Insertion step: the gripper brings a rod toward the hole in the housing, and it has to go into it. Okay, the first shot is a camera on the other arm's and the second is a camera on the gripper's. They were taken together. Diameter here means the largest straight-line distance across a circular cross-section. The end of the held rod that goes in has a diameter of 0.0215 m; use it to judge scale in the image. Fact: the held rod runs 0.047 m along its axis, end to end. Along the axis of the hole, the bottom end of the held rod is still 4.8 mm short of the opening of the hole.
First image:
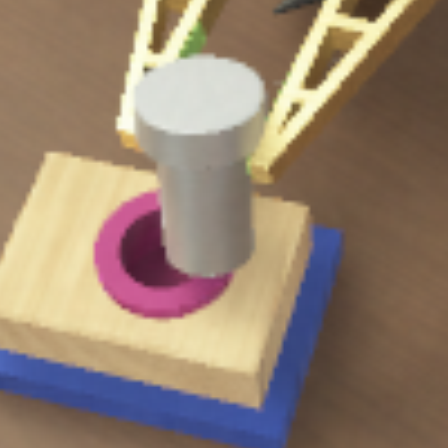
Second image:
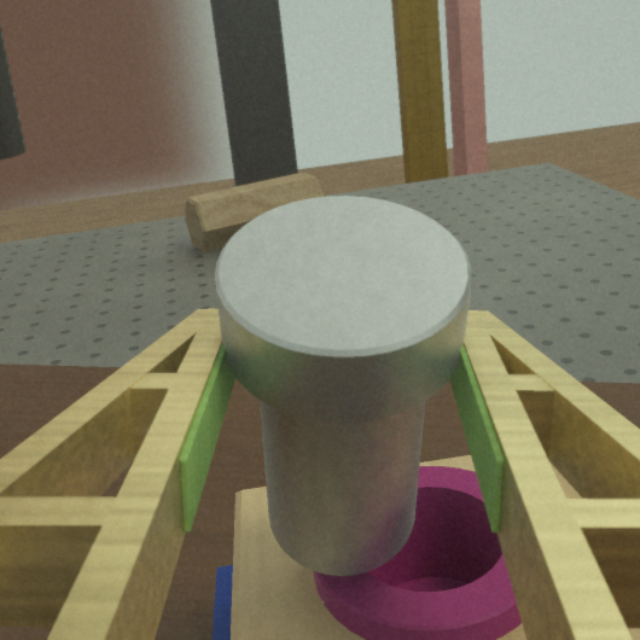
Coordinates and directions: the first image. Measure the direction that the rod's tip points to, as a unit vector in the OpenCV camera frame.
[-0.02, 0.78, 0.62]

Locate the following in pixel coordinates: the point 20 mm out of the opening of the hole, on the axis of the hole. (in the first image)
(154,204)

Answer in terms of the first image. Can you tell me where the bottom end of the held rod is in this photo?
(210,252)

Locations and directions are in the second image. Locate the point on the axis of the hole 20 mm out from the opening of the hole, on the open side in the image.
(418,416)

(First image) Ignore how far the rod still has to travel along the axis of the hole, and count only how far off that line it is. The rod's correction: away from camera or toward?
Away from the camera.

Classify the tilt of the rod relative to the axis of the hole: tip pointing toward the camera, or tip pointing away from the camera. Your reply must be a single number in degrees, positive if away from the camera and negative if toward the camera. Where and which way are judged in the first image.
-18

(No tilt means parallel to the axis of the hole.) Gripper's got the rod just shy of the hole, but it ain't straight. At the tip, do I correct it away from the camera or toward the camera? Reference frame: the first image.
Away

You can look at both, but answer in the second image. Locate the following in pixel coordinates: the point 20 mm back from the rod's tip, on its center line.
(342,423)

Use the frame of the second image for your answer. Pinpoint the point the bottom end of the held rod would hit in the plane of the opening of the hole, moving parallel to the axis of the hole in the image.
(344,542)

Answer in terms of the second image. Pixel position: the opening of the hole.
(427,534)

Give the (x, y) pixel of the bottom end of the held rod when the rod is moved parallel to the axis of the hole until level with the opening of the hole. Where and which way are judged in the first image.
(212,262)

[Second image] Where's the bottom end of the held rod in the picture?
(341,514)

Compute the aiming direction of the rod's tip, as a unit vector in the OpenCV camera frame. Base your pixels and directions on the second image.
[-0.01, 0.83, 0.55]

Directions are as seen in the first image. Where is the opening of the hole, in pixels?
(165,247)

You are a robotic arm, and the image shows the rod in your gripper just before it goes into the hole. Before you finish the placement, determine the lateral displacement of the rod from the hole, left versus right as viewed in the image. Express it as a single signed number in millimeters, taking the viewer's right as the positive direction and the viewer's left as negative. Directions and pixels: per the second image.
-12.5 mm
